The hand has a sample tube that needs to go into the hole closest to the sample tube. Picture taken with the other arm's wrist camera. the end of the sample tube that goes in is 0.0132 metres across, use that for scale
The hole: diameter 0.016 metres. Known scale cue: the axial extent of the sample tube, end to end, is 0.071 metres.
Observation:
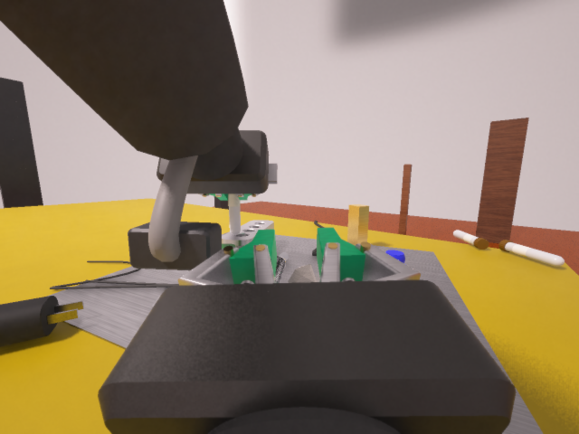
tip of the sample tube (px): (235, 234)
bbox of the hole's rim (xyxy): [235, 233, 248, 236]
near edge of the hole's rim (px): (242, 236)
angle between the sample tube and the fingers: 64 degrees
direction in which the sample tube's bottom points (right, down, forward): [0.00, 0.99, 0.16]
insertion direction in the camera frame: [0.00, 0.99, 0.16]
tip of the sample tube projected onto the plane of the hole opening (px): (235, 234)
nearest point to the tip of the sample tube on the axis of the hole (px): (241, 234)
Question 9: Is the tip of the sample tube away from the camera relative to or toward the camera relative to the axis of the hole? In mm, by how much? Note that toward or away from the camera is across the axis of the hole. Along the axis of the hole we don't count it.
Can't tell exactly from this view: somewhere between 9.0 mm toward and 11.0 mm away. A closer look or another angle would help.
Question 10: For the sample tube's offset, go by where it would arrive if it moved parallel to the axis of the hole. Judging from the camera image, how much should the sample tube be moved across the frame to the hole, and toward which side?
7.7 mm toward the right
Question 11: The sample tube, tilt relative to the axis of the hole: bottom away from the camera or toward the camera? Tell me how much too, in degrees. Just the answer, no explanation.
0 degrees
